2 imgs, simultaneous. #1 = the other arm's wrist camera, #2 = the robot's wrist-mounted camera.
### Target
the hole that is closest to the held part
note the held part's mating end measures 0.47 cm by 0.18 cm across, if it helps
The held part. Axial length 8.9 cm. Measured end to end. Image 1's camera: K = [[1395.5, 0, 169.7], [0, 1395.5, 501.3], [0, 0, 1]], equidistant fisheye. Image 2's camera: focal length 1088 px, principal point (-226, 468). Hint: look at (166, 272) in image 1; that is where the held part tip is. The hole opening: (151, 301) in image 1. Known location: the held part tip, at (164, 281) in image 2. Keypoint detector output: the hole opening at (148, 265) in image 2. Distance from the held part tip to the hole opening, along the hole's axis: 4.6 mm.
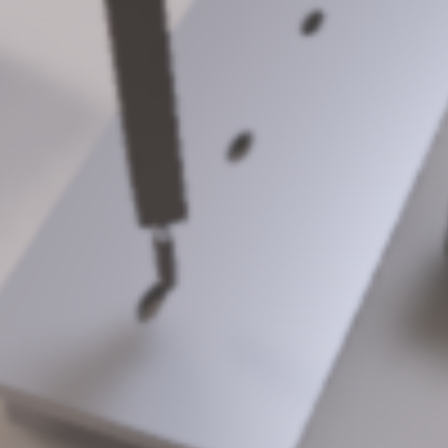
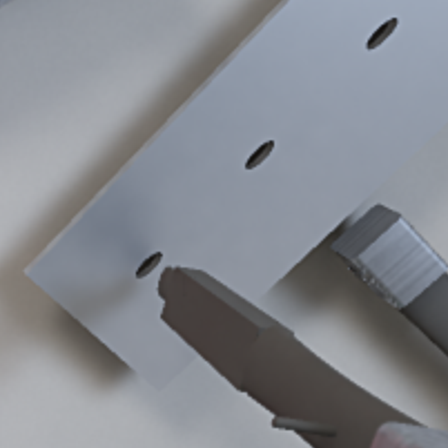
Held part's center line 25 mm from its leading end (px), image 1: (137, 33)
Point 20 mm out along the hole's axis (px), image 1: (143, 134)
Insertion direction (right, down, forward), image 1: [0.02, 0.53, 0.84]
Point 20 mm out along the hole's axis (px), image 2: (190, 305)
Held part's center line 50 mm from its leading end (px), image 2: (288, 380)
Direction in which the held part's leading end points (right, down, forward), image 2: [0.06, -0.37, 0.93]
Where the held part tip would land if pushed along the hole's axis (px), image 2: (155, 272)
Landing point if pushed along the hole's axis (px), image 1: (168, 307)
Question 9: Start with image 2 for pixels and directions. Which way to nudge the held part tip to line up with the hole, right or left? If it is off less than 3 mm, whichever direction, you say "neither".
neither
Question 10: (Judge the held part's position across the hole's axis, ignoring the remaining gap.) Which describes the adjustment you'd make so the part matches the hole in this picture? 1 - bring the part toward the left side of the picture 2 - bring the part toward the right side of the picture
1
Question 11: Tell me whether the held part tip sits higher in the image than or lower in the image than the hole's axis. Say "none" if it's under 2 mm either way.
none
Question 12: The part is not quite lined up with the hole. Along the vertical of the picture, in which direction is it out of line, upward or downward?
Downward
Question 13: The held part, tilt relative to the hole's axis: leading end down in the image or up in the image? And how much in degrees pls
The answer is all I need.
Down, 4°
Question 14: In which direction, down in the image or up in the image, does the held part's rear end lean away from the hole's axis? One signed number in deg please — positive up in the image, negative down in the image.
+4
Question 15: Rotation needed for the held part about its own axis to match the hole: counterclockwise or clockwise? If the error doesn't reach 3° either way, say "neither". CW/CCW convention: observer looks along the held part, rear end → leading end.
Clockwise
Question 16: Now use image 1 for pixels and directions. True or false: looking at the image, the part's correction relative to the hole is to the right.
False
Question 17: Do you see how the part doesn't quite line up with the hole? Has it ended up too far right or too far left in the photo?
It's ended up too far right.
